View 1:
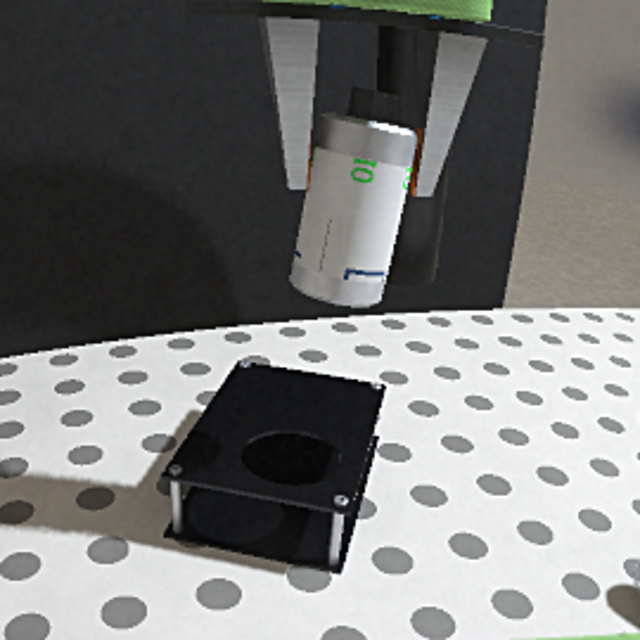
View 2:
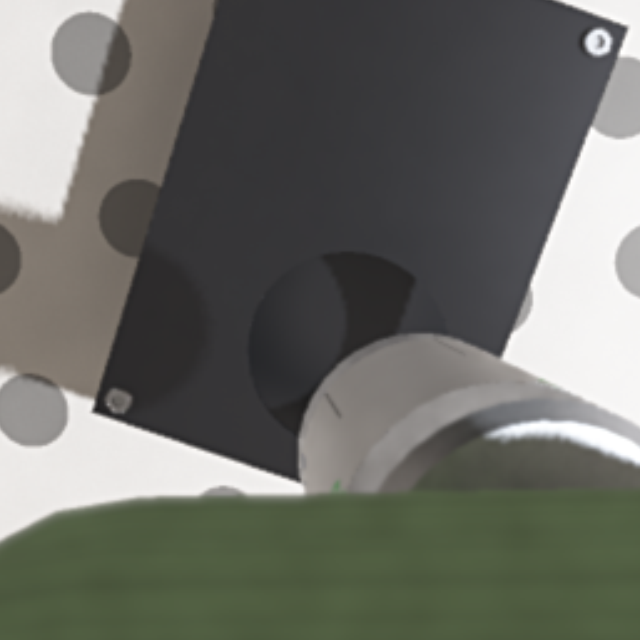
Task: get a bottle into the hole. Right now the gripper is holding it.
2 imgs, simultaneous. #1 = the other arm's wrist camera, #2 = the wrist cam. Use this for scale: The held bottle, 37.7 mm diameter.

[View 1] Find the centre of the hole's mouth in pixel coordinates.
(291, 456)
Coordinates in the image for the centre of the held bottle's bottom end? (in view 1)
(334, 293)
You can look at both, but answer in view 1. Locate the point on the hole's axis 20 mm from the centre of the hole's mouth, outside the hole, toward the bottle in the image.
(293, 418)
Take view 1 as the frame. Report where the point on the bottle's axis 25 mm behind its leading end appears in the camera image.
(347, 235)
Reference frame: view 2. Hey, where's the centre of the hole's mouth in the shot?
(348, 352)
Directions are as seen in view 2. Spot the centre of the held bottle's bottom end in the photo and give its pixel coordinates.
(415, 450)
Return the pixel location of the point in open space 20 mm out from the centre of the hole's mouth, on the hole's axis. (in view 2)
(344, 370)
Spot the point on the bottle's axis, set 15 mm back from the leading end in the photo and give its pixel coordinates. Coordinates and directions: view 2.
(432, 469)
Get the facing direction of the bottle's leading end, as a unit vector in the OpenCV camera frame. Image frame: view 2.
[-0.13, -0.12, 0.98]
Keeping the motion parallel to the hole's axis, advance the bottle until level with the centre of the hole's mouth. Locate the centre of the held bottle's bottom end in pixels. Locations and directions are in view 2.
(407, 353)
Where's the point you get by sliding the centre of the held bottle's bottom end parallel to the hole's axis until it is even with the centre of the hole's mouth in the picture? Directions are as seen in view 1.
(320, 456)
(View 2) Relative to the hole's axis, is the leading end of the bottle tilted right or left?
left
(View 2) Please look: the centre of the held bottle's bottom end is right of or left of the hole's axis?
right
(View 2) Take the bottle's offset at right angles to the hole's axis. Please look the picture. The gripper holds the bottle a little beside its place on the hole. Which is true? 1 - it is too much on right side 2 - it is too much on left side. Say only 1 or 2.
1
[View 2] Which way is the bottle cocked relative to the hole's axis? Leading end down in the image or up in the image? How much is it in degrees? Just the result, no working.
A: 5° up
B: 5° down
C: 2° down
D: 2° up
B
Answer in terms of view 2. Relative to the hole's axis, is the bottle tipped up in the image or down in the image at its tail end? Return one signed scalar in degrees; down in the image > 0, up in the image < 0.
-5
